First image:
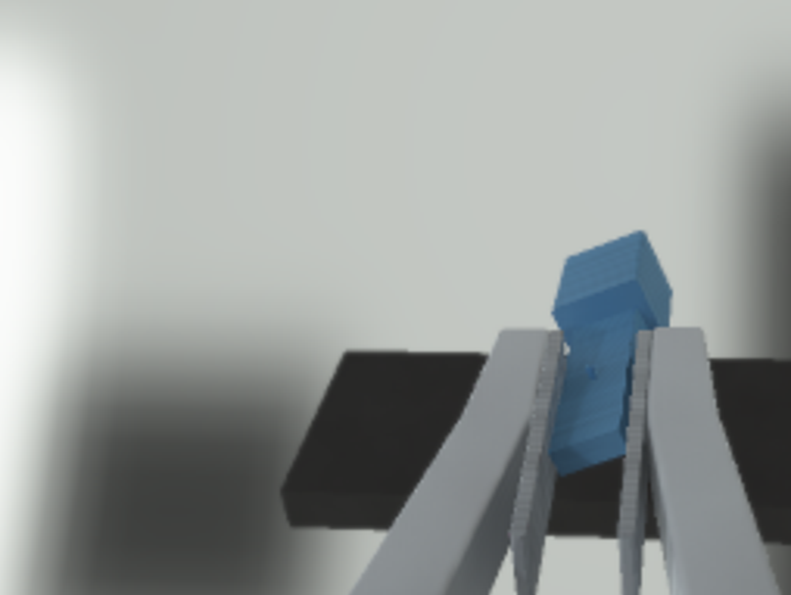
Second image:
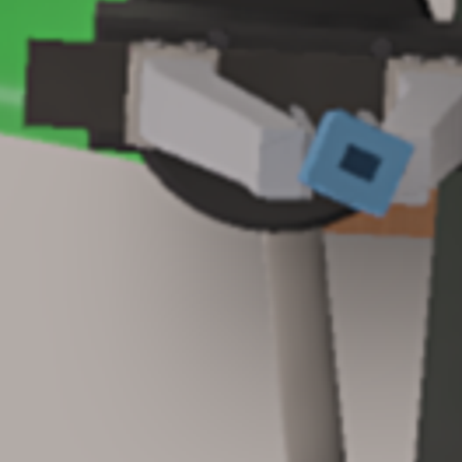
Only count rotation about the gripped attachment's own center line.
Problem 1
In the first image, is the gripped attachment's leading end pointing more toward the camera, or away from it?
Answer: away
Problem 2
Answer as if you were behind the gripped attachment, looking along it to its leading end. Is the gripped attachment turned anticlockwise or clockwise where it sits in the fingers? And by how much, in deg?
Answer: 21° anticlockwise
